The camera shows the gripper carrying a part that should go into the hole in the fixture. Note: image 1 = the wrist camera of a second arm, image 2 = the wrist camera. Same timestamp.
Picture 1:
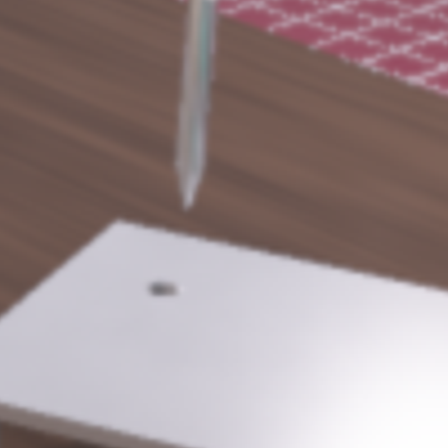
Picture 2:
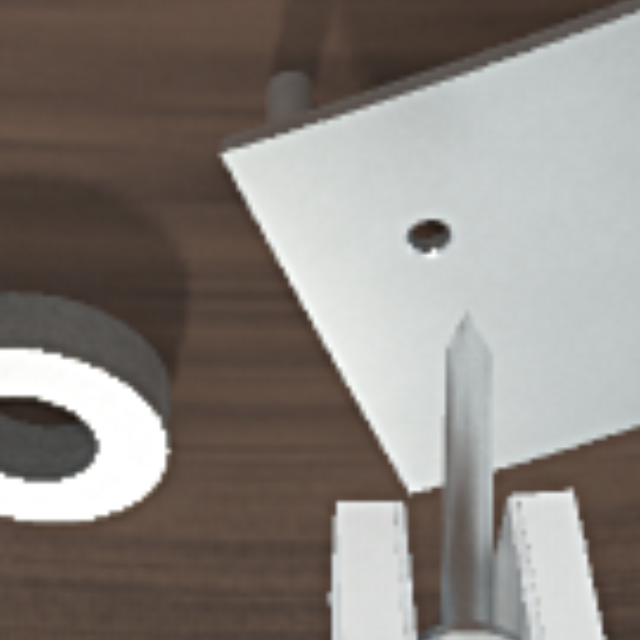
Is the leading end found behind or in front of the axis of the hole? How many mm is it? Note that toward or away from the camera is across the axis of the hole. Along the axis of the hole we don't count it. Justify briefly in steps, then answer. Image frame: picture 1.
Picture 1: leading end at x=186, y=207, hole at x=163, y=288
Picture 2: leading end at x=467, y=315, hole at x=429, y=238
Let g be the gap along the axis, d the offset away from picture 1's camera, and s the offset to the right in picture 1
s ≈ 2.6 mm
In picture 1 it looks 11.5 mm out along the axis: 0.91 g + 0.42 d = 11.5
In picture 2 it looks 8.1 mm out along the axis: 0.68 g - 0.62 d - 0.4 s = 8.1
Solving: g = 12.9 mm, d = -0.6 mm
Answer: in front, 0.6 mm

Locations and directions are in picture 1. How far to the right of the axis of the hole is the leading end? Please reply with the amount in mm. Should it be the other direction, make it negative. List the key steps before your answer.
Leading end at x=186, y=207, hole at x=163, y=288
Gap along the axis ≈ 13.0 mm
Pushed straight in, it lands at x=181, y=291
Its miss has a component of 18.4 px to the right
Scale that way ≈ 7.05 px/mm
Offset = 18.4 / 7.05 = 2.6 mm
Answer: 2.6

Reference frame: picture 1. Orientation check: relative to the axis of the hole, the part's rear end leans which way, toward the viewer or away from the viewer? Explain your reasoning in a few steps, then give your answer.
If it were straight, the part would be seen about 67° from end-on
It's seen about 78° from end-on
Its rear end leans 78 - 67 = 11° away from the viewer, so its leading end points toward the viewer
Answer: away

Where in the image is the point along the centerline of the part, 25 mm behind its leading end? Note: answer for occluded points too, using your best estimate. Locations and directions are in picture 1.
x=200, y=31

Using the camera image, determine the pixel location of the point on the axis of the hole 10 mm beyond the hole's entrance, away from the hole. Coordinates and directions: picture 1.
x=167, y=224

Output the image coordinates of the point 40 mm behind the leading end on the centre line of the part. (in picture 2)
x=467, y=625

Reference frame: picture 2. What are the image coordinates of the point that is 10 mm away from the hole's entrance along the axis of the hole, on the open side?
x=439, y=304

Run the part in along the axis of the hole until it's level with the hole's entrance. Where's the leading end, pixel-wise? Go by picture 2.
x=452, y=228
